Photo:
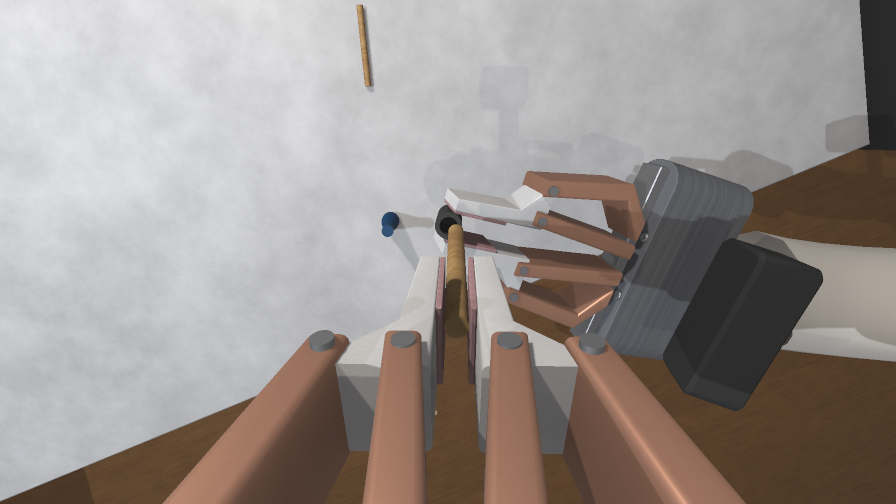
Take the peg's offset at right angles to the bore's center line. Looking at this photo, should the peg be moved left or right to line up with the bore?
It should be moved left.
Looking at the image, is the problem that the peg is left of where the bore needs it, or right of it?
It's right of it.
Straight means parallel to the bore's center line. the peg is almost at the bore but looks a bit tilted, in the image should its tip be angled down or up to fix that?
its tip should be angled down.
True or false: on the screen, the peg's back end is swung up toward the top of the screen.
False
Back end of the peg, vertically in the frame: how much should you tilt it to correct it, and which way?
7°, up
